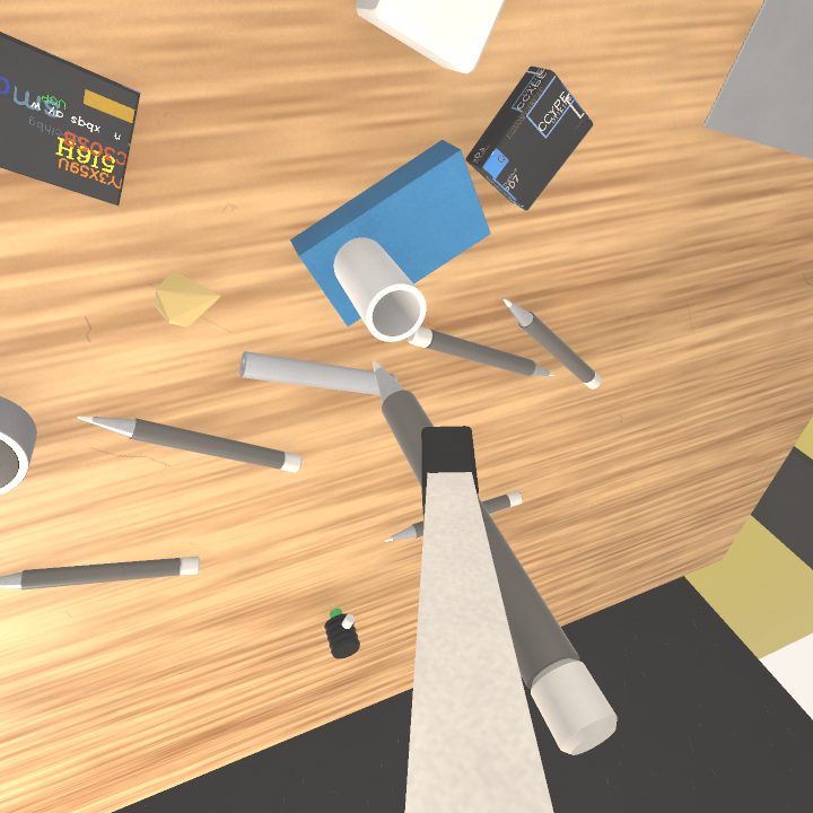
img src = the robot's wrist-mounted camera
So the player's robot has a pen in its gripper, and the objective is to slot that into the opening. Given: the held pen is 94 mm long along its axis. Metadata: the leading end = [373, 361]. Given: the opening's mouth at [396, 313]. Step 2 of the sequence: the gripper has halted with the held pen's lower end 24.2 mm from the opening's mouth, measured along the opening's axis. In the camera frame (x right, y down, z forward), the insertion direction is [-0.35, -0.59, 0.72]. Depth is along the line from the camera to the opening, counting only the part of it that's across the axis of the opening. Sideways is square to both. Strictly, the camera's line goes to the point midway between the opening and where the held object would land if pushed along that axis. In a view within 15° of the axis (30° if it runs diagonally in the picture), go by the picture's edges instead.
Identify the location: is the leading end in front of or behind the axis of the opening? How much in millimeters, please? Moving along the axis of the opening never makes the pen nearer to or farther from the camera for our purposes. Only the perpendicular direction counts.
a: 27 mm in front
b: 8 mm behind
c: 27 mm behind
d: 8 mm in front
d

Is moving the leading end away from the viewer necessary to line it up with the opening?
yes
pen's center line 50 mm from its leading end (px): [453, 498]
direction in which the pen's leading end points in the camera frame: [-0.35, -0.59, 0.72]
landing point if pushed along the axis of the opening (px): [349, 319]
